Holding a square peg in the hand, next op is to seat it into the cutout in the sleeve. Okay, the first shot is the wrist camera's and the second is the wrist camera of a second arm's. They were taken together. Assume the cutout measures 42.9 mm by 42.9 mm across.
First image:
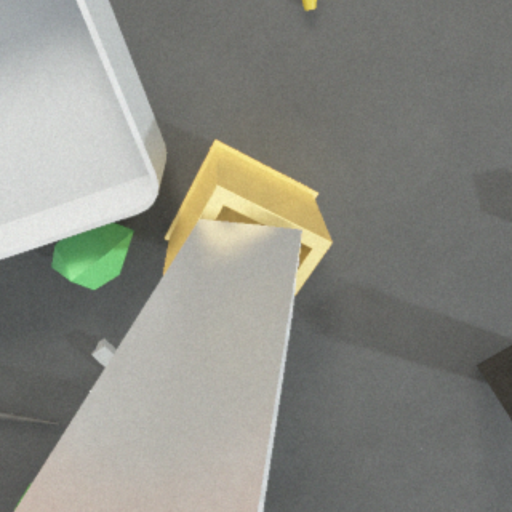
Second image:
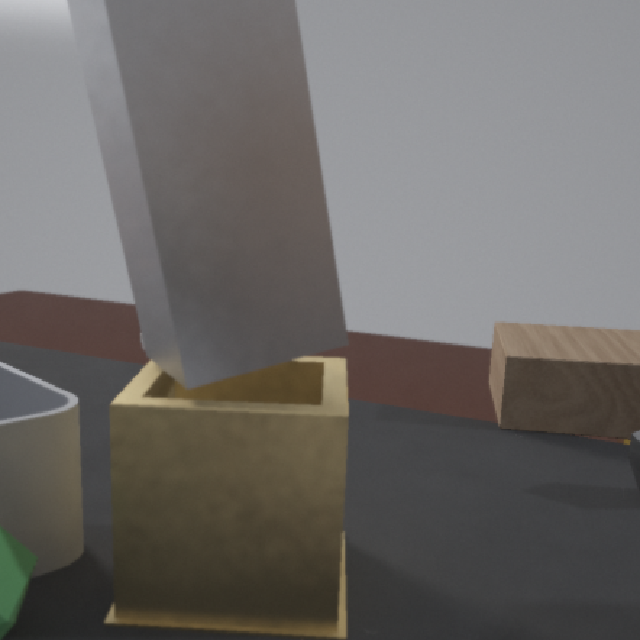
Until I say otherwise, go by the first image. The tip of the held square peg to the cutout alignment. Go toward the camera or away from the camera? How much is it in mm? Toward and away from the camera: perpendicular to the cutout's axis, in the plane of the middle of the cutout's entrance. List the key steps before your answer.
The first image: tip at [246, 270], cutout at [244, 267]
The second image: tip at [241, 350], cutout at [241, 378]
Let g be the gap along the axis, d the offset away from the first image's camera, and s the offset to the right in the first image
s ≈ 1.1 mm
In the first image it looks 1.5 mm out along the axis: 0.48 g + 0.88 d = 1.5
In the second image it looks 7.1 mm out along the axis: 0.97 g - 0.23 d + 0.12 s = 7.1
Solving: g = 6.7 mm, d = -2.0 mm
So: Away, 2.0 mm
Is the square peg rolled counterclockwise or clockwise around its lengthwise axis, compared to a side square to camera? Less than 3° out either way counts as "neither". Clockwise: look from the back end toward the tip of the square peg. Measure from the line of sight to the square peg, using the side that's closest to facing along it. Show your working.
Across its tip, its midline runs from [198, 265] to [296, 276]
Square to the camera, that would run from [200, 255] to [294, 286]
So it's rolled about 13° counterclockwise
So: Counterclockwise
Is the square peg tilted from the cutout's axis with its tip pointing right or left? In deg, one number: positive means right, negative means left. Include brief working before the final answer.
Tip at [246, 270]
50 mm back along its center line: [225, 333]
If it were straight, that would be at [253, 341]
The difference has a component of 27.0 px left
At about 2.91 px/mm, that's 27.0 / 2.91 = 9.3 mm
Its back end leans asin(9.3 / 50) = 11° that way, so its tip points right
So: 11
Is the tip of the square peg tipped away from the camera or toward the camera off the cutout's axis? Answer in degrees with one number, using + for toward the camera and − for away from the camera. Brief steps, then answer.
Tip at [246, 270]
50 mm back along its center line: [225, 333]
If it were straight, that would be at [253, 341]
The difference has a component of 8.5 px toward the camera
At about 2.36 px/mm, that's 8.5 / 2.36 = 3.6 mm
Its back end leans asin(3.6 / 50) = 4° that way, so its tip points away from the camera
So: -4
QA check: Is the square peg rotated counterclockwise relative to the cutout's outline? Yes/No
Yes
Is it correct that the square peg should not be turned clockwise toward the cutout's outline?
No
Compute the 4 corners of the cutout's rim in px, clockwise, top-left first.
[223, 204], [312, 248], [262, 322], [178, 285]
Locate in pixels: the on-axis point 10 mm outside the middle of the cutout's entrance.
[245, 278]
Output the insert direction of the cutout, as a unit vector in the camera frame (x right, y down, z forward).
[0.01, -0.54, 0.84]
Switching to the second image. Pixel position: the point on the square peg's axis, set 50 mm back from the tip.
[204, 156]
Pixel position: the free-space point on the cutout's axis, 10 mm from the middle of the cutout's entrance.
[241, 340]
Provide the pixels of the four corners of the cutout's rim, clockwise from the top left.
[175, 355], [324, 361], [322, 405], [141, 397]
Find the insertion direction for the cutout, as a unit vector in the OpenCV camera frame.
[-0.02, 0.97, 0.25]
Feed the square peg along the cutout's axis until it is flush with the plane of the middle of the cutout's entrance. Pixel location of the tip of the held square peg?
[241, 375]
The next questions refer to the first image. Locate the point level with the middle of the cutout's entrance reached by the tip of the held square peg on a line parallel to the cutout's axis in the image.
[246, 263]
